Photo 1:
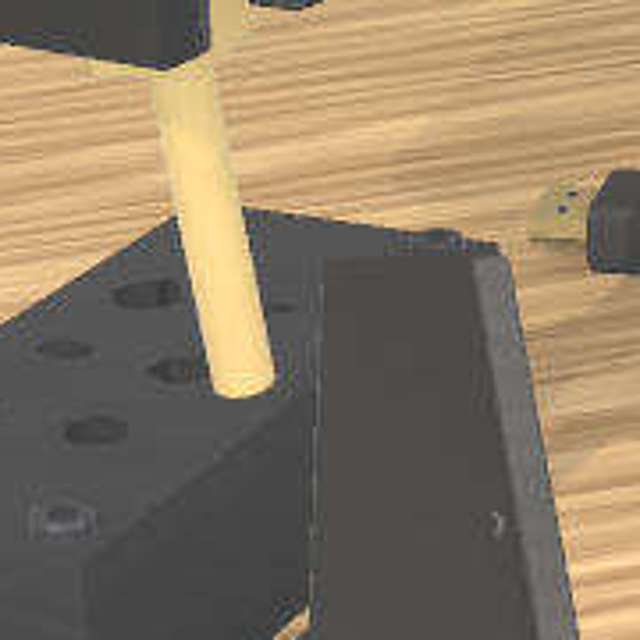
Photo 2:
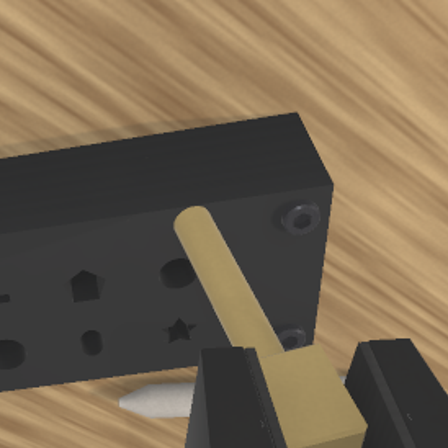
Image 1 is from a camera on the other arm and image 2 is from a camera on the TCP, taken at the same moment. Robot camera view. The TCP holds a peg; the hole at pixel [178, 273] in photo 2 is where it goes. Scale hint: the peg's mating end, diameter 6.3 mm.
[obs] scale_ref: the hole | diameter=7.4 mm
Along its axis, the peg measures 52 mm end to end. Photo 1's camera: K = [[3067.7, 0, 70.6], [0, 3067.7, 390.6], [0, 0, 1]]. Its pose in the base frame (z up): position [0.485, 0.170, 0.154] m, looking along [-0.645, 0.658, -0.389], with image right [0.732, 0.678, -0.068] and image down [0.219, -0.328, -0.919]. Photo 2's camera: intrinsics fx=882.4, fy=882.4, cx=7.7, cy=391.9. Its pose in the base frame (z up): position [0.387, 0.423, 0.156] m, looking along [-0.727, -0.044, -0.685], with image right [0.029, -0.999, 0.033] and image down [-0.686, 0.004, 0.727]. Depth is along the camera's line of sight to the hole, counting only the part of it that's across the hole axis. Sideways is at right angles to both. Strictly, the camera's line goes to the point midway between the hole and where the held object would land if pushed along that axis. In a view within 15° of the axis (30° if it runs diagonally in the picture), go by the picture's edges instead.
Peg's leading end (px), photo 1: (244, 381)
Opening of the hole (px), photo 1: (96, 430)
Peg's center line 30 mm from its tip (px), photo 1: (187, 111)
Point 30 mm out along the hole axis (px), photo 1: (77, 159)
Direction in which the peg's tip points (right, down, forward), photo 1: [0.21, 0.86, 0.46]
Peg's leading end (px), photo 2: (191, 221)
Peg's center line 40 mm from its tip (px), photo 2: (284, 399)
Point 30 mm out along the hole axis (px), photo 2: (207, 387)
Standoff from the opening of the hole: 9.2 mm
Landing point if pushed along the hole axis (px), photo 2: (182, 190)
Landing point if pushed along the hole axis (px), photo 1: (248, 464)

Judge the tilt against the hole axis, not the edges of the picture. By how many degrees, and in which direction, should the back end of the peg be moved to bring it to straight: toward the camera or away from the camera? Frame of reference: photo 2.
6°, toward the camera

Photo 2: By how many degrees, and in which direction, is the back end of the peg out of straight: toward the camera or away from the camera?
6°, away from the camera

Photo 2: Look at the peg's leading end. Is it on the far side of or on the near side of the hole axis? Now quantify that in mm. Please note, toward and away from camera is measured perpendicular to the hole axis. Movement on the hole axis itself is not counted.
Near side, 18.3 mm

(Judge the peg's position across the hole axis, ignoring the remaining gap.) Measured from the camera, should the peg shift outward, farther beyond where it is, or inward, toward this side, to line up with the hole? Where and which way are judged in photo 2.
Outward

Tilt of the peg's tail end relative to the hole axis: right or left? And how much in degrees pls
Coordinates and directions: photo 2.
Right, 8°

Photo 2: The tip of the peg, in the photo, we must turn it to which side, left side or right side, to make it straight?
right

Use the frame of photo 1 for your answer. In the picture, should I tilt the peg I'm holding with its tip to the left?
Yes

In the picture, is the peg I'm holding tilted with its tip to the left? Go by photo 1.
No
